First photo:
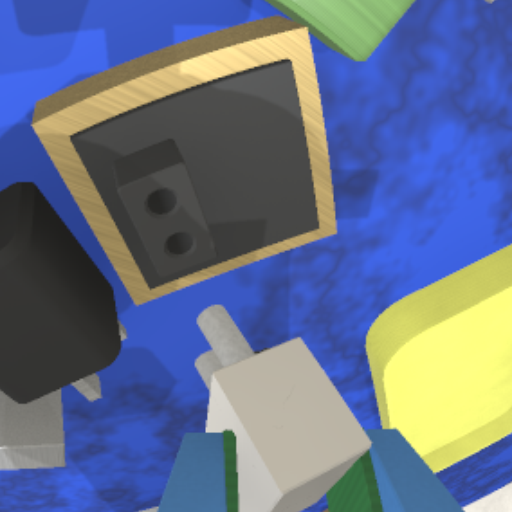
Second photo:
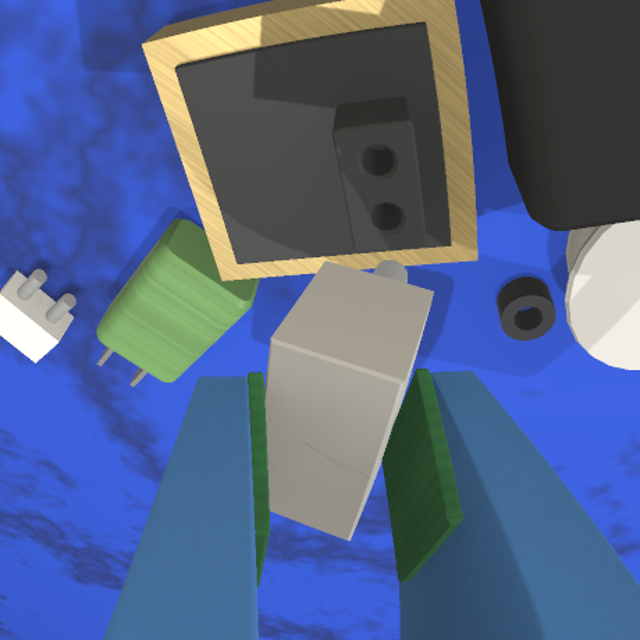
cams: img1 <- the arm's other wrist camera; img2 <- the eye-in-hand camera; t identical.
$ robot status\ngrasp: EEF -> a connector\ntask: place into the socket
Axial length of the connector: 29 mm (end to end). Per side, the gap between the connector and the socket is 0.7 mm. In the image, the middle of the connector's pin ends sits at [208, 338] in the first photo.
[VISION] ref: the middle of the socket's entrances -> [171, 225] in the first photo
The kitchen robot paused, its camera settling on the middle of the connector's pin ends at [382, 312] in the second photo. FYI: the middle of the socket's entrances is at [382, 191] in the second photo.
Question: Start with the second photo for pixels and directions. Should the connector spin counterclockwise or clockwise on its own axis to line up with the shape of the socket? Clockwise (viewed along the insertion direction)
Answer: counterclockwise

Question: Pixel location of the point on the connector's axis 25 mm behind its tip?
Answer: [328, 427]

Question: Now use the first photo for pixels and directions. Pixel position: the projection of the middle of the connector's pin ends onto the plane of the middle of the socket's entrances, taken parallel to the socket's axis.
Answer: [169, 223]

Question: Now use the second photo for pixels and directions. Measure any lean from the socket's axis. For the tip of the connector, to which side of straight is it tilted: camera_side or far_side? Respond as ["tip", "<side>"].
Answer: ["tip", "far_side"]

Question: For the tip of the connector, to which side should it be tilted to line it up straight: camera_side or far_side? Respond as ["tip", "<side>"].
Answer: ["tip", "camera_side"]

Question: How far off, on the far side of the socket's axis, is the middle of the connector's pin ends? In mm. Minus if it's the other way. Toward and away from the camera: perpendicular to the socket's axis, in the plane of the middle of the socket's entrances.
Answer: 0.7

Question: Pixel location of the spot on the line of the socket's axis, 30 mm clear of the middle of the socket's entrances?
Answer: [381, 290]

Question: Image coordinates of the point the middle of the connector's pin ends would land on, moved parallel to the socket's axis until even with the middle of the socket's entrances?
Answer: [384, 194]

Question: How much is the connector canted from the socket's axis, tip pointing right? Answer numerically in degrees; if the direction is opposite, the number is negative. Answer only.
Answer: 12

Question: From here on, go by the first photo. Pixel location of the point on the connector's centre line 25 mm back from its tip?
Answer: [288, 472]

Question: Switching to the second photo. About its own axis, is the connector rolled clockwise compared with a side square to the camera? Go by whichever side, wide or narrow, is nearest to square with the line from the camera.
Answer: no

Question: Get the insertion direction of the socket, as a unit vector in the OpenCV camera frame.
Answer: [0.27, -0.63, 0.73]

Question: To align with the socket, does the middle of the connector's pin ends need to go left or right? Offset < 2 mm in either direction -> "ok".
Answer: ok

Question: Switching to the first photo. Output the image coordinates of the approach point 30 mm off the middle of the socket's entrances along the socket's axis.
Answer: [205, 323]
